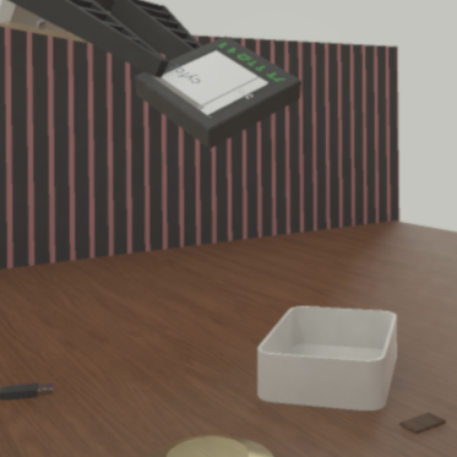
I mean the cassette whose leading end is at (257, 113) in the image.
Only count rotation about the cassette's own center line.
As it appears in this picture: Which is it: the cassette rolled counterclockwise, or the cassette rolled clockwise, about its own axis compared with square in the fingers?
counterclockwise
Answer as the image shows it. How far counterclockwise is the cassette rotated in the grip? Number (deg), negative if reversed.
30.7
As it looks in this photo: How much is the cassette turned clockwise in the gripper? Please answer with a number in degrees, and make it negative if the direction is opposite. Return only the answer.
-30.7
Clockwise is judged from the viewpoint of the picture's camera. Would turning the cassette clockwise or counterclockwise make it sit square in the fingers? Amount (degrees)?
30.7° clockwise
